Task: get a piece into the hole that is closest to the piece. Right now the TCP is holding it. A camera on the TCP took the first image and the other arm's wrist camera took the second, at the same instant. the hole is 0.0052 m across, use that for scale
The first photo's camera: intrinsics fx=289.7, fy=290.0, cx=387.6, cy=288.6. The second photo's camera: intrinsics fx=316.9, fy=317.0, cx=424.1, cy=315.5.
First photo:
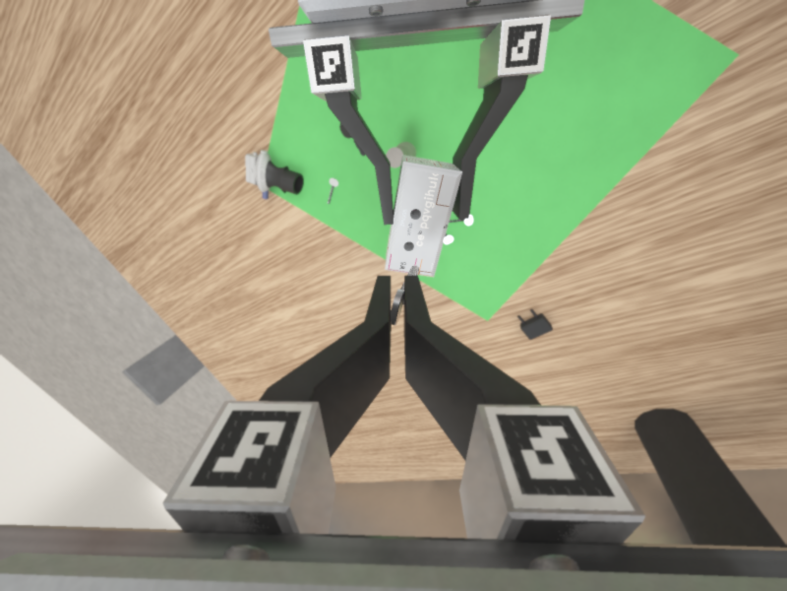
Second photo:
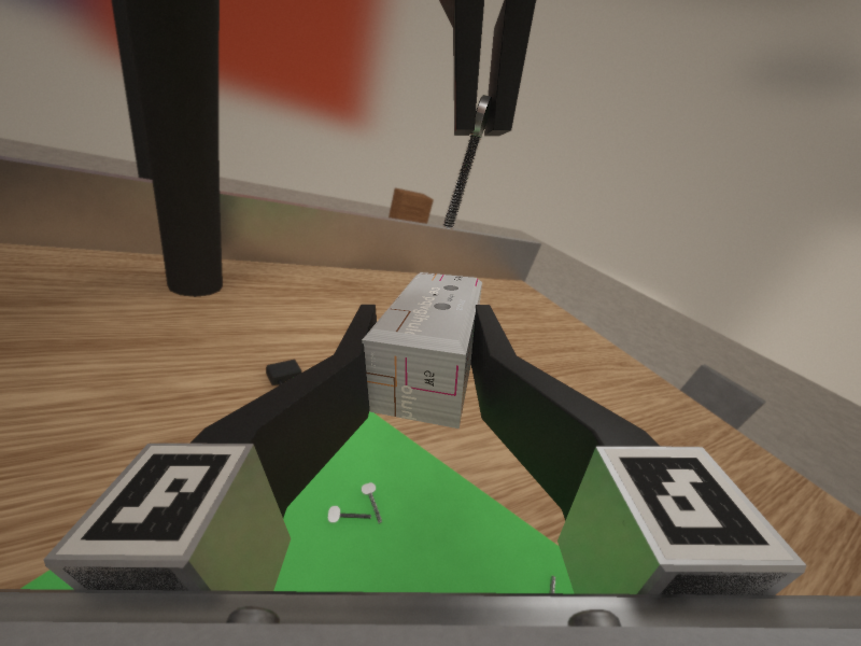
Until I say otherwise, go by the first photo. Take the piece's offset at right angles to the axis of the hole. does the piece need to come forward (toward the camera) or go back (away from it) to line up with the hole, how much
forward, 2 mm
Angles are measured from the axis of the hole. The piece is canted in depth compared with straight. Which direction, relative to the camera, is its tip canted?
Away from the camera
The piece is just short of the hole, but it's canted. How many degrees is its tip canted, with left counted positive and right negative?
-14°
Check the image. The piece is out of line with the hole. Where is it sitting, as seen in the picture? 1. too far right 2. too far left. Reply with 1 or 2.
1
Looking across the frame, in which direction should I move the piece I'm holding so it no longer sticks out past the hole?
To the left.
